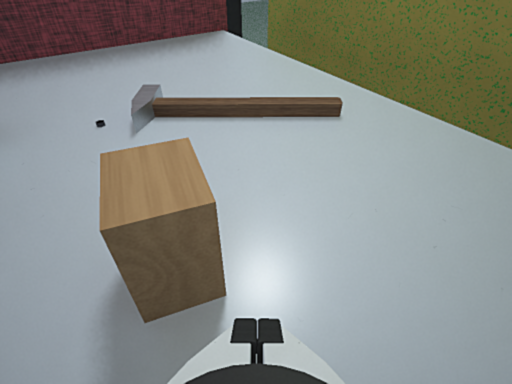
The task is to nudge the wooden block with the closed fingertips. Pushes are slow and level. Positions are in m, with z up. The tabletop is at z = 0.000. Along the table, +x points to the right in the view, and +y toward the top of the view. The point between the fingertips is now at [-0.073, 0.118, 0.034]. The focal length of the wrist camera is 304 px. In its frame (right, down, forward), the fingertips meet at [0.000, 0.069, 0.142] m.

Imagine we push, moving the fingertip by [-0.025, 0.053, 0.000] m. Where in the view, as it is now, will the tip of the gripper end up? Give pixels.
[215, 249]

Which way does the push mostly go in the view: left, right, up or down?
up

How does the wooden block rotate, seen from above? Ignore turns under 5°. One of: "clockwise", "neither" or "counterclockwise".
counterclockwise
